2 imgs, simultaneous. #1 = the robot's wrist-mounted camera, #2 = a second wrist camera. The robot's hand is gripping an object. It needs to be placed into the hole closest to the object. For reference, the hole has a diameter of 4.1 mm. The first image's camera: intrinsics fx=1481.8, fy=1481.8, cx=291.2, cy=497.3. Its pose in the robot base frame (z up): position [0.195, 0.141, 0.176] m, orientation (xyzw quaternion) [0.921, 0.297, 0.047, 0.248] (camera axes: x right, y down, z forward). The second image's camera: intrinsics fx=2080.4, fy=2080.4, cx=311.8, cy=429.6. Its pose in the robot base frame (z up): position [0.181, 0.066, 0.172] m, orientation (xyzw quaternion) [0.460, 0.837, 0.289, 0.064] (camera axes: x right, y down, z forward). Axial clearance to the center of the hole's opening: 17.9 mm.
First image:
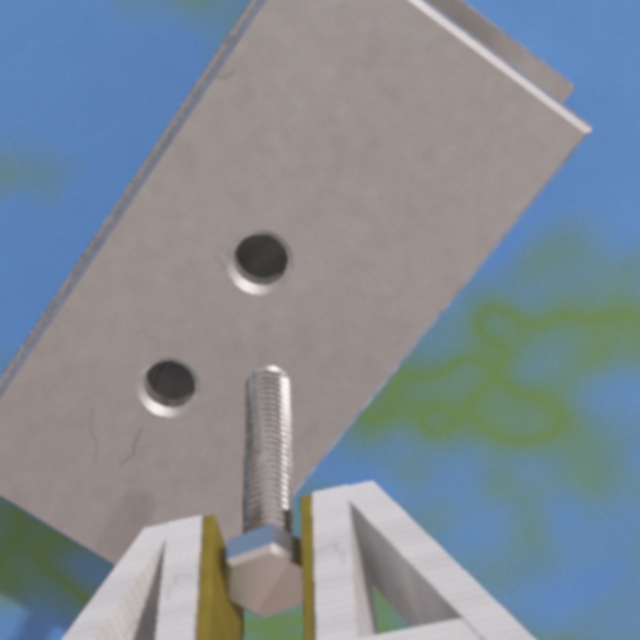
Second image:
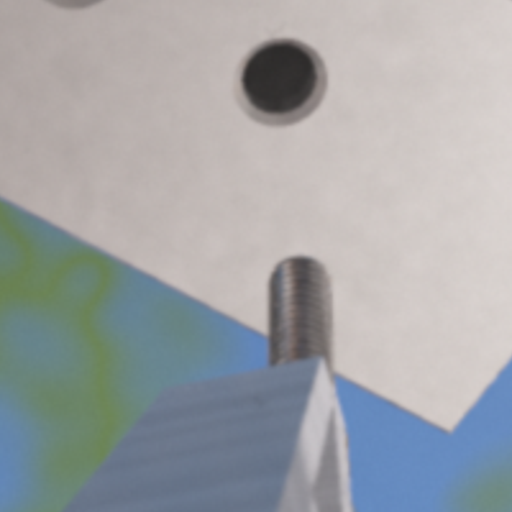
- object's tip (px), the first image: (268, 383)
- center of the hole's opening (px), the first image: (260, 262)
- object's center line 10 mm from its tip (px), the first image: (267, 475)
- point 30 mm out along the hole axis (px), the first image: (218, 443)
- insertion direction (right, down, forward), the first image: [0.06, -0.48, 0.87]
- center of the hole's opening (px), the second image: (280, 82)
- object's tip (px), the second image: (299, 280)
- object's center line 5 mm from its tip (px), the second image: (300, 342)
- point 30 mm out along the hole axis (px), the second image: (386, 378)
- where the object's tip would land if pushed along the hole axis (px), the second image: (248, 118)
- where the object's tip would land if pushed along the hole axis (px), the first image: (285, 284)

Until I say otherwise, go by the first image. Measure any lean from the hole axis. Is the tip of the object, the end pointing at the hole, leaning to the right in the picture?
No

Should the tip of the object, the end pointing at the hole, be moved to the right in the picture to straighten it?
Yes

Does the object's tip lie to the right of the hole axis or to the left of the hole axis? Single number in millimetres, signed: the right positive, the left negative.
+2

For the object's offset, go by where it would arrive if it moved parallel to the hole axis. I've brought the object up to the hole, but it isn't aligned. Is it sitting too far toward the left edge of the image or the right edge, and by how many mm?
The right edge, 2 mm

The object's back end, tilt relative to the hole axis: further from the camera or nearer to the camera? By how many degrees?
7° further

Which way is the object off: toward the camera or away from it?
Away from the camera, 1 mm.
